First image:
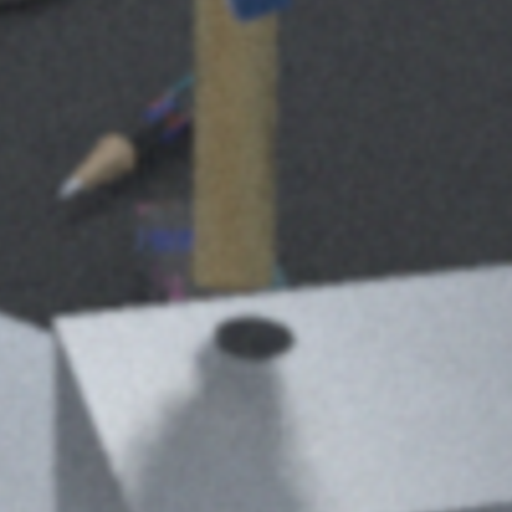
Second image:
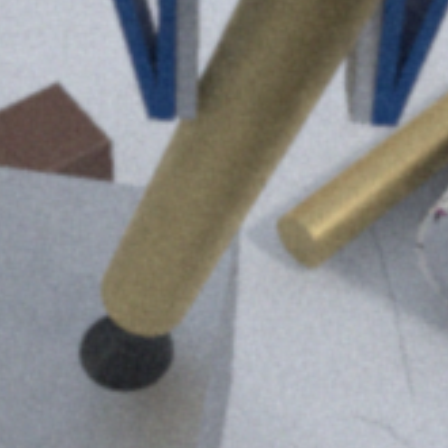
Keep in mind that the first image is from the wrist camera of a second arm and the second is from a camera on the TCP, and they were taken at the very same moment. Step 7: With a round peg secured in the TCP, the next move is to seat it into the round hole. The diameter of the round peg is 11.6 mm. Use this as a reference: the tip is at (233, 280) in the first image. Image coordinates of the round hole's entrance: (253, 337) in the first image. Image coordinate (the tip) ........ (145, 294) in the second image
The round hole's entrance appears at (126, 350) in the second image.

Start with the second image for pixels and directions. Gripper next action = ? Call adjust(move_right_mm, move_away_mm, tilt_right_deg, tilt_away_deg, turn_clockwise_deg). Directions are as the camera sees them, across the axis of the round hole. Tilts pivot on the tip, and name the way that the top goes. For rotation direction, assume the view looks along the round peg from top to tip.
adjust(-2.6, -2.4, -16, 7, 0)
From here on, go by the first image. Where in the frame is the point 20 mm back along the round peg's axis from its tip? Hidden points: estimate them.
(234, 143)
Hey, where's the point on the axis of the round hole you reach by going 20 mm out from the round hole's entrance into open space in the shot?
(261, 217)
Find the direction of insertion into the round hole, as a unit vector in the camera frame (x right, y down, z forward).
[-0.03, 0.88, 0.47]
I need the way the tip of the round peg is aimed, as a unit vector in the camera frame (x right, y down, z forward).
[0.00, 0.98, 0.19]
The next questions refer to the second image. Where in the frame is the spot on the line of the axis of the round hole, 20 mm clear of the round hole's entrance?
(122, 259)
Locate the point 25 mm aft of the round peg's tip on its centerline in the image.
(202, 189)
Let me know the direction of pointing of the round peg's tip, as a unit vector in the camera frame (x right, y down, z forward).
[-0.31, 0.60, 0.74]
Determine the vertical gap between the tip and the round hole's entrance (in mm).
9 mm
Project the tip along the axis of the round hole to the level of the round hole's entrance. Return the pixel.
(146, 333)
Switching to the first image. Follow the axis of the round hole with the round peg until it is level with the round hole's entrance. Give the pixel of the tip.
(230, 332)
